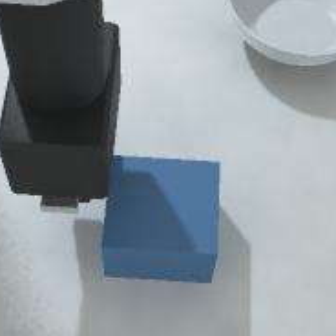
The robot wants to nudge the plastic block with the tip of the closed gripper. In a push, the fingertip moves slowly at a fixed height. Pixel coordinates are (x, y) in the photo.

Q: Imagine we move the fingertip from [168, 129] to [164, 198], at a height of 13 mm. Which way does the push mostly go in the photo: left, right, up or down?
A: down

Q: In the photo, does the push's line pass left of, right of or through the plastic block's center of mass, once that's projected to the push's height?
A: Through it

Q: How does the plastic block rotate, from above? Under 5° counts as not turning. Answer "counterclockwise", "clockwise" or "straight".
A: straight
